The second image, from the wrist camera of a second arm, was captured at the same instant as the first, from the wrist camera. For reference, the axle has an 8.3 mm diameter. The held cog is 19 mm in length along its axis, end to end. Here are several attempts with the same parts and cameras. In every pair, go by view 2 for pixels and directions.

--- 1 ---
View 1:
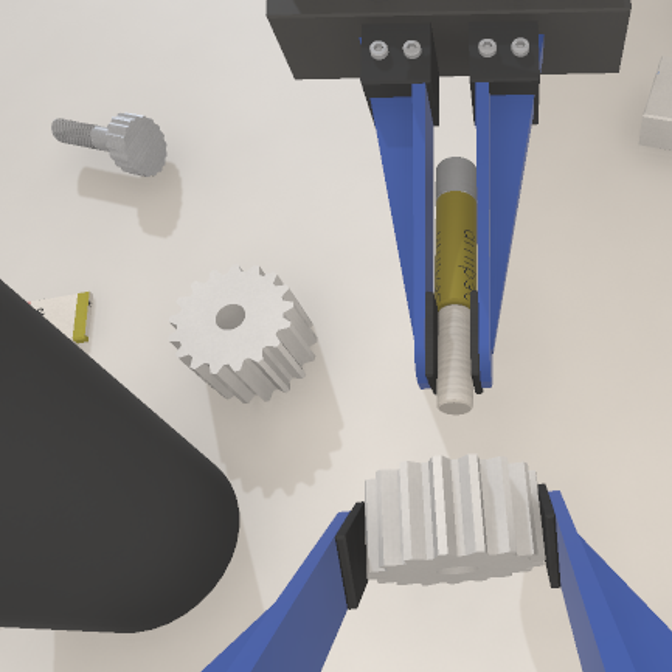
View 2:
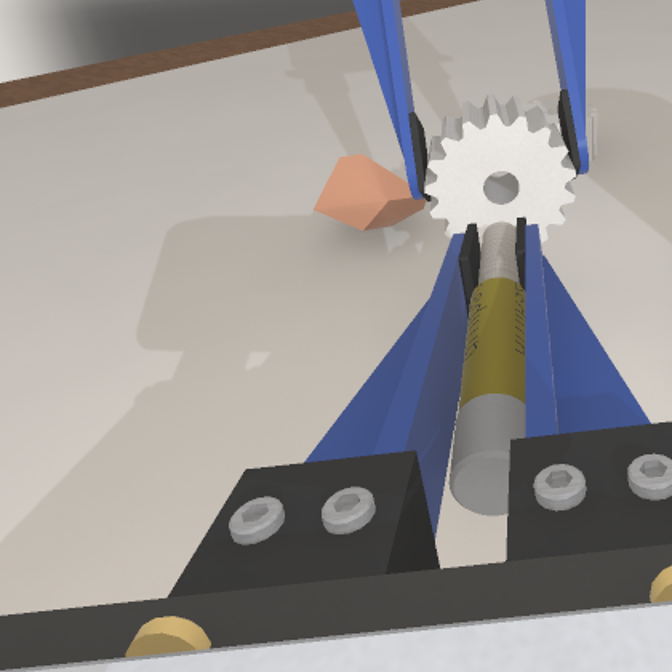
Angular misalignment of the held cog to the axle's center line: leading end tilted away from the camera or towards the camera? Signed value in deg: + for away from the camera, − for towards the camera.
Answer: -1

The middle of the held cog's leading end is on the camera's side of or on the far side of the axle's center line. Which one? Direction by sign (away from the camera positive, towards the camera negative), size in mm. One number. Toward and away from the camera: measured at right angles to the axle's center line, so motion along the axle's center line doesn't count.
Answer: -4

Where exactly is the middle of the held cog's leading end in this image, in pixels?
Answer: (501, 188)

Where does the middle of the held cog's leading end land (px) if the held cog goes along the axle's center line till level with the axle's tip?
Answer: (500, 222)

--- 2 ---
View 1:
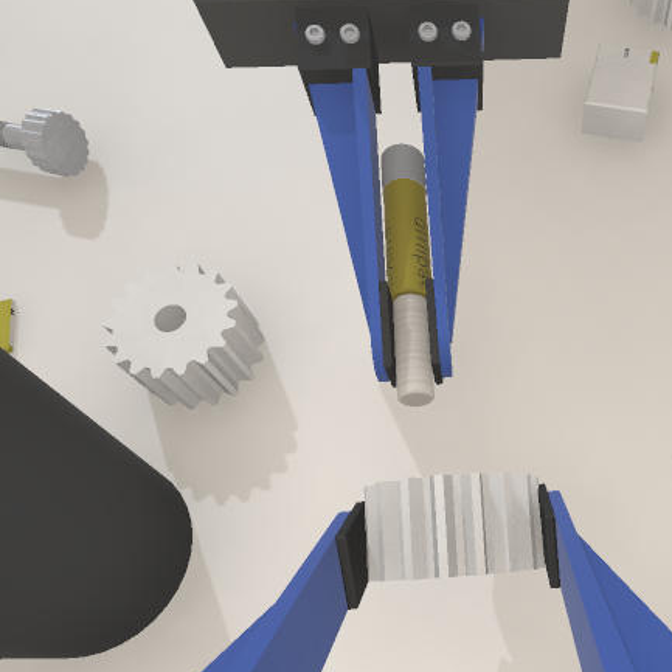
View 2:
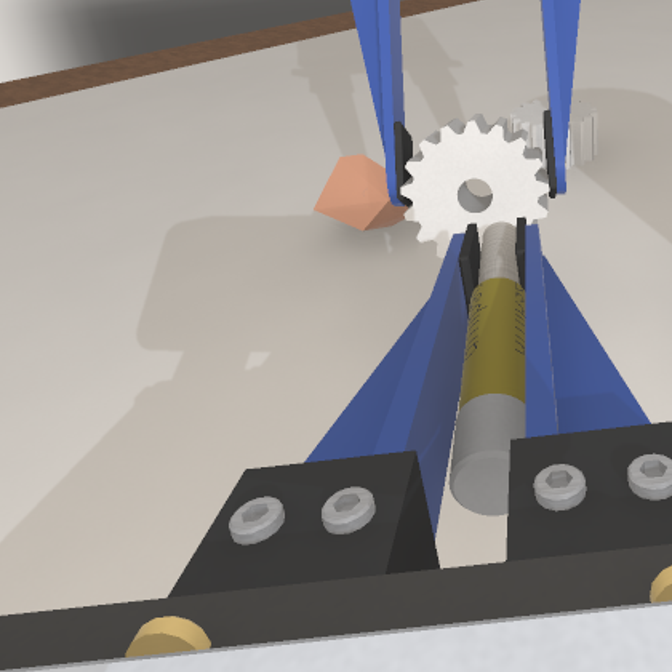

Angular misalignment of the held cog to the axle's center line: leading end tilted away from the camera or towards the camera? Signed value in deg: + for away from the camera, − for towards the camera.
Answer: -11

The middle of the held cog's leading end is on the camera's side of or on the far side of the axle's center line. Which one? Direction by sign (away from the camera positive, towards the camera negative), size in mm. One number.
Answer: 0

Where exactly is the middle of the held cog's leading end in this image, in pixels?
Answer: (474, 195)

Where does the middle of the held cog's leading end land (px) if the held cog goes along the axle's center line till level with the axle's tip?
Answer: (469, 234)

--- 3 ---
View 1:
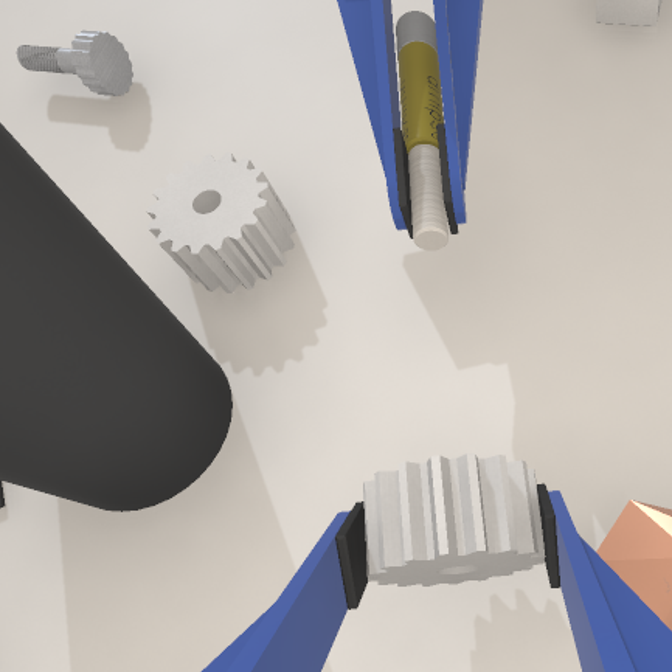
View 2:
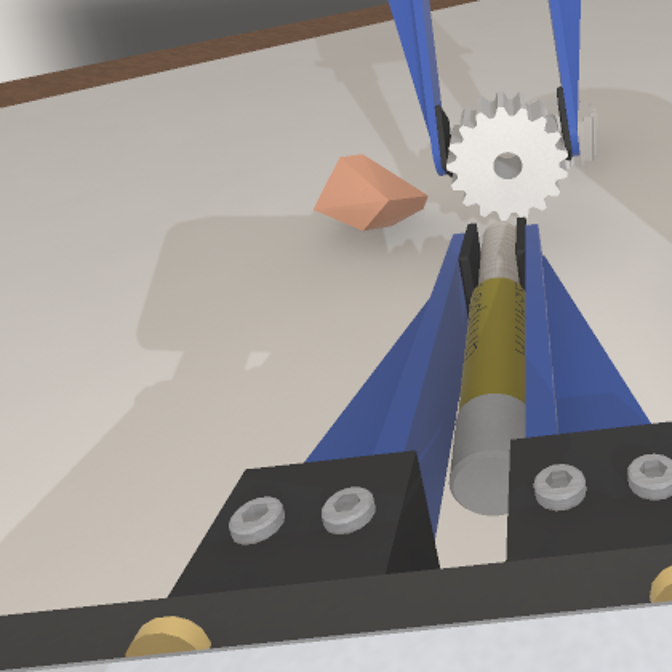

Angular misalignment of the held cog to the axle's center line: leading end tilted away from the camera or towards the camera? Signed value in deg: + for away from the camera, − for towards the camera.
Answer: 0

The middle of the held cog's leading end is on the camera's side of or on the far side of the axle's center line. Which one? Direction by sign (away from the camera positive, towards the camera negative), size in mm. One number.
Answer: 5

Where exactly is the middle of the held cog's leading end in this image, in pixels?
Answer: (507, 165)

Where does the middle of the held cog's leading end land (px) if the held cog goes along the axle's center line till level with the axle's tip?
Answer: (505, 259)
